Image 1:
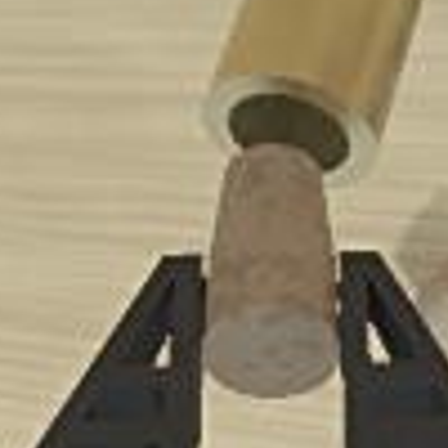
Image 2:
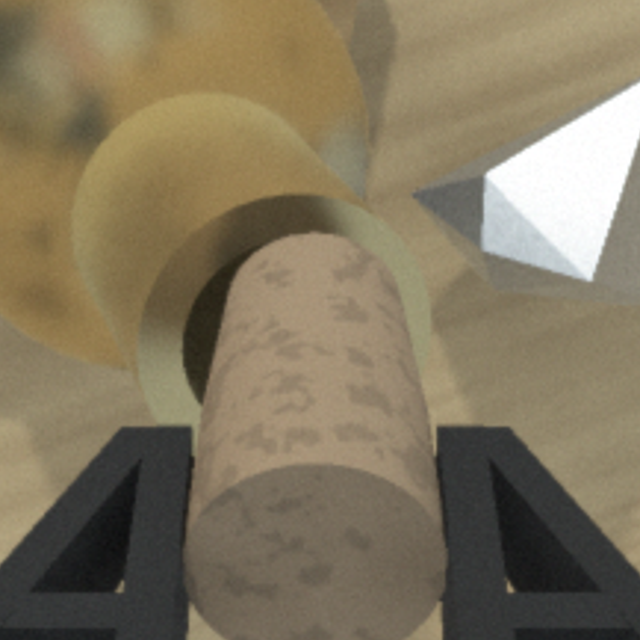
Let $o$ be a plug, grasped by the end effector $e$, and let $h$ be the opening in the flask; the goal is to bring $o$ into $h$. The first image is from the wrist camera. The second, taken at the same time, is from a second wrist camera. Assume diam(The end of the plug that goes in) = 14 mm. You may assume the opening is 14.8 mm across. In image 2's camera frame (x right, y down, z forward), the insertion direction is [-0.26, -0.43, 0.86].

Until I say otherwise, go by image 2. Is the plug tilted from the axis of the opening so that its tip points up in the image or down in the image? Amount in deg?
Up, 12°
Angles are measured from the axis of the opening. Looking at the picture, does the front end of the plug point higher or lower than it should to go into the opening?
higher
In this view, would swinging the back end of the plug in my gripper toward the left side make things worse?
Yes
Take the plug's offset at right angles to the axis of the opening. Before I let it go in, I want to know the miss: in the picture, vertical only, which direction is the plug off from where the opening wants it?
Up
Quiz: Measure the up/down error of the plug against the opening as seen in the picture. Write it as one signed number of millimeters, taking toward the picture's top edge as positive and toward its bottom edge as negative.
+4 mm
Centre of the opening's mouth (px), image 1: (288, 135)
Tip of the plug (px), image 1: (272, 181)
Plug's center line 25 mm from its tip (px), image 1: (271, 343)
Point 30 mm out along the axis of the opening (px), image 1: (213, 357)
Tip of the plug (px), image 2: (314, 309)
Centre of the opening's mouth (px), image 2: (286, 342)
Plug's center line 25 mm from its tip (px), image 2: (314, 552)
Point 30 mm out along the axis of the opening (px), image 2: (425, 535)
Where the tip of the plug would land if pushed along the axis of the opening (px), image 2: (298, 288)
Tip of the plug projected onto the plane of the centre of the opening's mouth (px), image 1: (282, 153)
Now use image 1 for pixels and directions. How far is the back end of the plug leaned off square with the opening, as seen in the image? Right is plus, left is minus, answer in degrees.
12°
